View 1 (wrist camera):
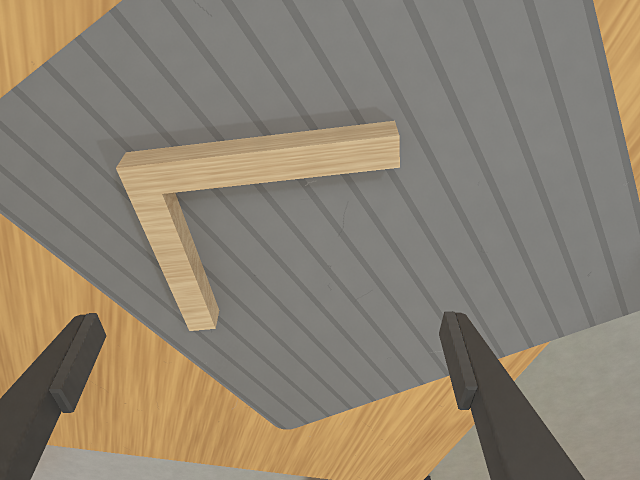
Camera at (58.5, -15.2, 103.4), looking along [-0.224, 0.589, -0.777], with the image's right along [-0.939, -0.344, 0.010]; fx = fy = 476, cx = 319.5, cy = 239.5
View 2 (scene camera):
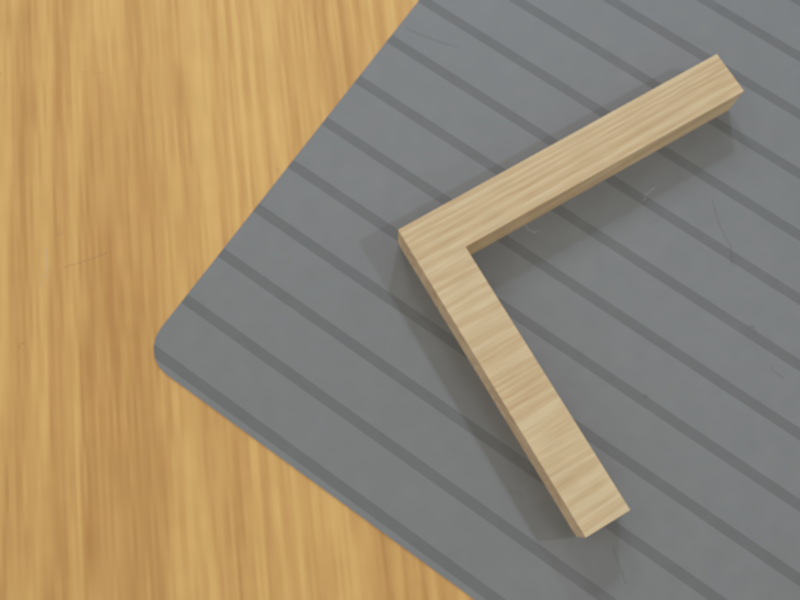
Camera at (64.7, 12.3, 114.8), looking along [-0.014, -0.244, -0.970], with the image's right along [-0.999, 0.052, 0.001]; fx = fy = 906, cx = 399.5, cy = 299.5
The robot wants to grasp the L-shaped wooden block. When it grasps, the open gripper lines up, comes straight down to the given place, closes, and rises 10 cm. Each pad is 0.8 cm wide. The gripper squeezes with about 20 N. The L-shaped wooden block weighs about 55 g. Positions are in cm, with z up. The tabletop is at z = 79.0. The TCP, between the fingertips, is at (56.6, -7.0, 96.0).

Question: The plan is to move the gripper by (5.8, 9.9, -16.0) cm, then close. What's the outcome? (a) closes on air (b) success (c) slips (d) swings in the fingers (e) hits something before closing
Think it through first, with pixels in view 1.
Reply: Open fingertips: (82, 198) and (215, 198)
Their height above the table: 1.0 cm
Way in: clear.
The fingers overlap it by 0.8 cm from their tips.
Width at the pads: 2.0 cm
Once gripped, the pads press on it about 5° from head-on.
Weight: about 55 g
Center of mass: (222, 207), 4.1 cm horizontally from the middle of where it's gripped
The pads can hold that.
Answer: b

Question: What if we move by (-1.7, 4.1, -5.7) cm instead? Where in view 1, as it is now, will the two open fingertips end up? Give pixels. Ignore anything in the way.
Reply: (191, 287) and (395, 286)

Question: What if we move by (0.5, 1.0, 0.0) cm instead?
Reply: (77, 345) and (400, 343)

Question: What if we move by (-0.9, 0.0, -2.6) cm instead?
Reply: (167, 258) and (447, 257)
